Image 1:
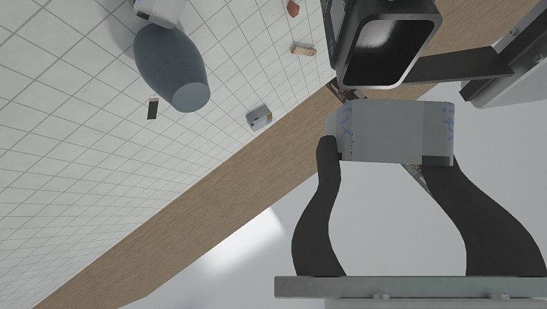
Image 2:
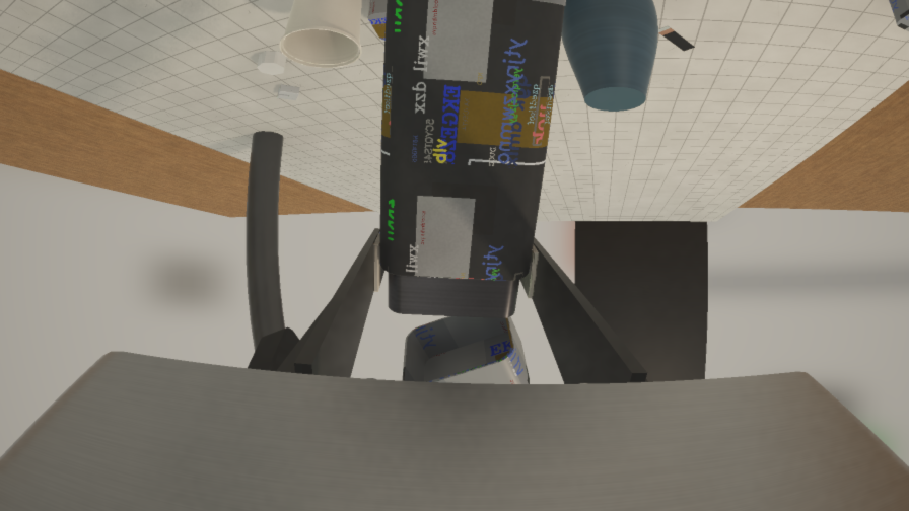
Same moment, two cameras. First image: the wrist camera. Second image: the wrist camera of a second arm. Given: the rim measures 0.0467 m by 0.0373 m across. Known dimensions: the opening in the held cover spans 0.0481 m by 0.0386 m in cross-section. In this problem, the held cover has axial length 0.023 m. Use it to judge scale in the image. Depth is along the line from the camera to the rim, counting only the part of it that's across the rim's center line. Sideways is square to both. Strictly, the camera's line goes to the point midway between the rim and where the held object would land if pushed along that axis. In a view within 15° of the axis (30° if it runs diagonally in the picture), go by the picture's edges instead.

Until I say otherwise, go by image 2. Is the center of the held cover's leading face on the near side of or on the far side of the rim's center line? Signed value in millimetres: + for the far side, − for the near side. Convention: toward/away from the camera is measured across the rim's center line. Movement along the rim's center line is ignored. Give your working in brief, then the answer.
Image 2: leading end at (455, 342), rim at (451, 288)
Image 1: leading end at (377, 112), rim at (382, 57)
Let g be the gap along the axis, d the offset away from image 2's camera, and s the offset to the right in image 2
s ≈ 3.3 mm
In image 2 it looks 23.3 mm out along the axis: 0.85 g - 0.52 d + 0.01 s = 23.3
In image 1 it looks -8.5 mm across the axis (right is positive): -0.86 d - 0.5 s = -8.5
Solving: g = 32.2 mm, d = 8.0 mm
Final answer: 8.0
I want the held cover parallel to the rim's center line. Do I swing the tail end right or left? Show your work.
Leading end at (455, 342)
20 mm back along its center line: (471, 371)
If it were straight, that would be at (452, 375)
The difference has a component of 18.8 px right
At about 2.16 px/mm, that's 18.8 / 2.16 = 8.7 mm
Its tail end leans asin(8.7 / 20) = 26° that way, so its leading end points left
Final answer: left
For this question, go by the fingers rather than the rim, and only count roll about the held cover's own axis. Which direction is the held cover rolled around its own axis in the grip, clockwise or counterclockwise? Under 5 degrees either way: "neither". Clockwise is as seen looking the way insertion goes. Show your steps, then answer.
Across its leading end, its midline runs from (403, 358) to (509, 324)
Square in the fingers, that would run from (403, 359) to (509, 323)
So it's rolled about 1° counterclockwise
Final answer: neither
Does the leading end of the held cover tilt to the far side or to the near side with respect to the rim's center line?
near side
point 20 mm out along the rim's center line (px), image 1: (391, 87)
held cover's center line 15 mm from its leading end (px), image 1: (376, 144)
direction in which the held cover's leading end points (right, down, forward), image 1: [0.05, -1.00, 0.02]
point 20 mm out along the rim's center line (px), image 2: (448, 330)
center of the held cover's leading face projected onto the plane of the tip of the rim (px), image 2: (460, 279)
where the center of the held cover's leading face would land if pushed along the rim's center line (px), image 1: (365, 63)
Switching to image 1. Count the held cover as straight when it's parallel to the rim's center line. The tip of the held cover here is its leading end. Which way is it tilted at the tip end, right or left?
right
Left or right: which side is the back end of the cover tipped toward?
Left
